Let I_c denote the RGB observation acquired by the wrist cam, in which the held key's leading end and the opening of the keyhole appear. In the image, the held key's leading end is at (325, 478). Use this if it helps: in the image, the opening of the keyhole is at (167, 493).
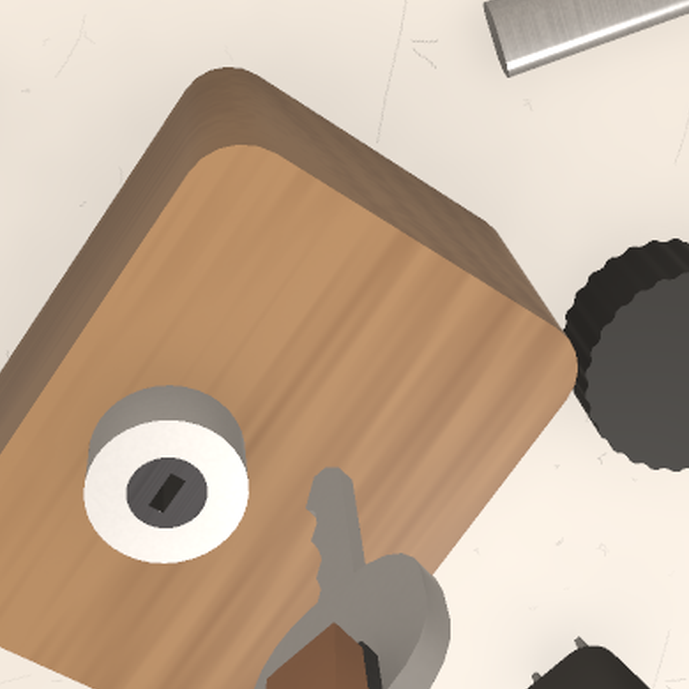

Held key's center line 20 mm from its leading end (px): (335, 562)
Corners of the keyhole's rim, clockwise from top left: (170, 473), (185, 480), (163, 512), (148, 505)
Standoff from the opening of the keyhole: 35.2 mm
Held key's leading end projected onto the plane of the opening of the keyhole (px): (301, 360)
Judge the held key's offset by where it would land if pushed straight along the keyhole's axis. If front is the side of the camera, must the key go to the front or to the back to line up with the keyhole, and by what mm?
To the back, 19.7 mm.
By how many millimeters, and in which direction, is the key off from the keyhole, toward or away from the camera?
19.7 mm toward the camera
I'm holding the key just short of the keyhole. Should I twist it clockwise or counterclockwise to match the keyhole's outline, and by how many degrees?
Counterclockwise, 14 degrees.
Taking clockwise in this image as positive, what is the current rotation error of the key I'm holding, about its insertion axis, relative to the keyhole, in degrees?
+14°
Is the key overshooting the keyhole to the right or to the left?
right
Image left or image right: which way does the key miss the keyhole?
Image right
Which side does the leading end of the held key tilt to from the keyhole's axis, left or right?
Right
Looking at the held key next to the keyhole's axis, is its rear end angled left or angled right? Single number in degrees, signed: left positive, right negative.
3
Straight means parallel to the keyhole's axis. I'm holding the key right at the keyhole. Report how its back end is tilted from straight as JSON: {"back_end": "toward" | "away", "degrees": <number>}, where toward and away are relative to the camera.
{"back_end": "toward", "degrees": 3}
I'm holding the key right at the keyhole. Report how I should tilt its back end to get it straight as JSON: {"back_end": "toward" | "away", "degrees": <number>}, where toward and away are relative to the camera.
{"back_end": "away", "degrees": 3}
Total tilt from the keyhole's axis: 4°
